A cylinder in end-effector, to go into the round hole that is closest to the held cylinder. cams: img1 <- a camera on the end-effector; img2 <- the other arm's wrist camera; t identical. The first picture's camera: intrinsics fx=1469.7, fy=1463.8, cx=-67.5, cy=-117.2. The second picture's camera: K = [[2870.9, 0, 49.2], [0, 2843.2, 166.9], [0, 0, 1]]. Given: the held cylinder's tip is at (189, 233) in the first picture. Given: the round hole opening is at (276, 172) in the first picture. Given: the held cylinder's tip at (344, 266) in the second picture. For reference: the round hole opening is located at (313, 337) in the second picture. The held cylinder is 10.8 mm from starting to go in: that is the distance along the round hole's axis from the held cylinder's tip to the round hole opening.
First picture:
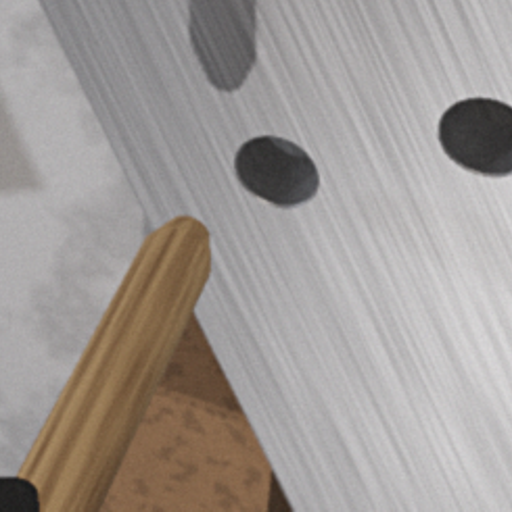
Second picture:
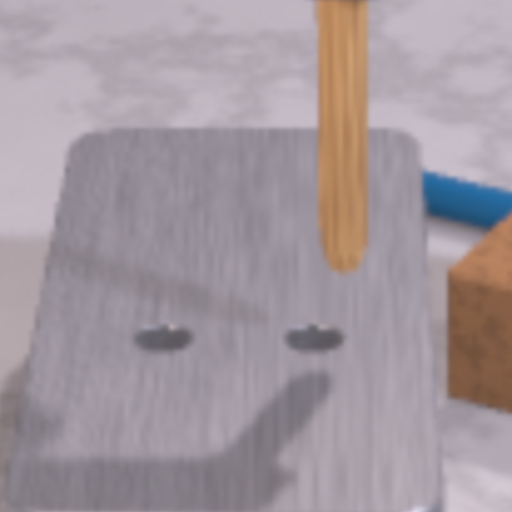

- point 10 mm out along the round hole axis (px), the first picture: (242, 242)
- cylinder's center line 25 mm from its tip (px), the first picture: (75, 458)
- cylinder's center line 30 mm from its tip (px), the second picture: (342, 31)
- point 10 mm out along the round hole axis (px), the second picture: (313, 264)
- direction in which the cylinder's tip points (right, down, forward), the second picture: [0.05, 0.91, 0.40]
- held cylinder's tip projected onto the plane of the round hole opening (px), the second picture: (344, 345)
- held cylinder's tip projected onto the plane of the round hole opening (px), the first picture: (228, 159)

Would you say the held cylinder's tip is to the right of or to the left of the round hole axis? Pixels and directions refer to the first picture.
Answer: left

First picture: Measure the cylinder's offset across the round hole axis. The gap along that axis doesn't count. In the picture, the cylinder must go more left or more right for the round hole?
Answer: More right

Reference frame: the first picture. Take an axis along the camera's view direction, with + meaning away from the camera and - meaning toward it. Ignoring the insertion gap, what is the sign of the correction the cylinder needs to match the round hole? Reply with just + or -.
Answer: -

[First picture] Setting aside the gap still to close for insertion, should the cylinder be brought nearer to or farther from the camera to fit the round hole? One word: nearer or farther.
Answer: nearer

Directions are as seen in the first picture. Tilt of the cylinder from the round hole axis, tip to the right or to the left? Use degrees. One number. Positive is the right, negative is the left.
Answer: -1

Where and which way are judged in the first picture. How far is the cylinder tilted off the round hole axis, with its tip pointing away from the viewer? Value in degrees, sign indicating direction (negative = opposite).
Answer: -1

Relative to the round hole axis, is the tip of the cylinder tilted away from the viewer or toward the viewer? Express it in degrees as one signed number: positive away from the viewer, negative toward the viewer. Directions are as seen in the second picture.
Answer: -1

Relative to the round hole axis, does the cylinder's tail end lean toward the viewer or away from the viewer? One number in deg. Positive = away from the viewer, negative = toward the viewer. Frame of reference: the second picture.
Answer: 1
